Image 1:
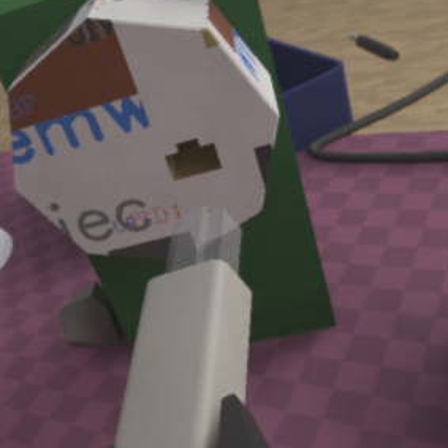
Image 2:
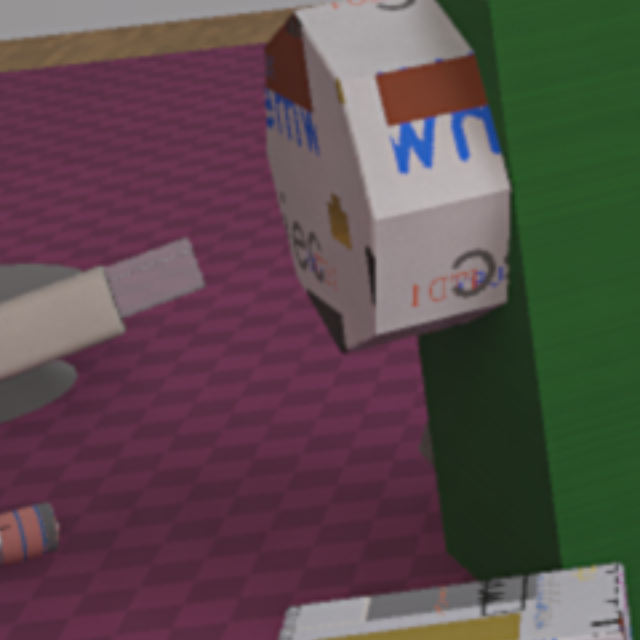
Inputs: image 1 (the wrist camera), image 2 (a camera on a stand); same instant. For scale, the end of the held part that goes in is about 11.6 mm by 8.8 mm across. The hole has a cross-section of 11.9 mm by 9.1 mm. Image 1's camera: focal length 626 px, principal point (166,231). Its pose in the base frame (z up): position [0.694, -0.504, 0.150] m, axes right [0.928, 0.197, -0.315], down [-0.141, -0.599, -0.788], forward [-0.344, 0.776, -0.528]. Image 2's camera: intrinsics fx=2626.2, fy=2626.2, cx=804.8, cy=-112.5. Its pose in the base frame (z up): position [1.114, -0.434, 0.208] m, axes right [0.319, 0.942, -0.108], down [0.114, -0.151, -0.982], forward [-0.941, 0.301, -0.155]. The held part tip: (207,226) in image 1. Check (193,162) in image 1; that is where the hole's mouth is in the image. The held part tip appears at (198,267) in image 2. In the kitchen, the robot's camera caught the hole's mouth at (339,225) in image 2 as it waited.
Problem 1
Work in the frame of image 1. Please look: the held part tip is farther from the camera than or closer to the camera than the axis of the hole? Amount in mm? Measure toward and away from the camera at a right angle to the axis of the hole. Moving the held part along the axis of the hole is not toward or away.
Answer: 0.2 mm closer
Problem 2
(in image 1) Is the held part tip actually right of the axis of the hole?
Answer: Yes
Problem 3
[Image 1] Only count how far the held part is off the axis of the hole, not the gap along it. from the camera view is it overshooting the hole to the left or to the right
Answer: to the right
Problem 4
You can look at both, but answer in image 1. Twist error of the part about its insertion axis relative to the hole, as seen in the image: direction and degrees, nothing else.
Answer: counterclockwise 14.4°
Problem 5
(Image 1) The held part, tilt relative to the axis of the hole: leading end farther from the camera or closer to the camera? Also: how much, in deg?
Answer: 12.8 degrees closer
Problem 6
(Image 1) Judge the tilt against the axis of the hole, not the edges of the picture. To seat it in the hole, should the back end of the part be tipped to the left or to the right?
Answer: right
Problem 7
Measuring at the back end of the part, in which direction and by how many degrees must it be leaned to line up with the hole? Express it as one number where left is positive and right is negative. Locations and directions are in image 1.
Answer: -5.8°
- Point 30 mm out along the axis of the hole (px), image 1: (191,237)
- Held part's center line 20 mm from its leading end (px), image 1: (196,309)
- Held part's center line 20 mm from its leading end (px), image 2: (85,309)
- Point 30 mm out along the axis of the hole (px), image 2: (173,264)
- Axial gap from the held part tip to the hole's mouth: 26.5 mm
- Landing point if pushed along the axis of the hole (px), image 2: (345,232)
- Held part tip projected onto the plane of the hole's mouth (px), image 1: (206,161)
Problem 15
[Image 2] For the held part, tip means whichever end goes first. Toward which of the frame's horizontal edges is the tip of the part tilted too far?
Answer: Toward the top edge
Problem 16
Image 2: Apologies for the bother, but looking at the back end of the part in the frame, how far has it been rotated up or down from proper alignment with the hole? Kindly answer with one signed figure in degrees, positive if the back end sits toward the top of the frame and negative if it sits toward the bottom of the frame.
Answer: -7.5°
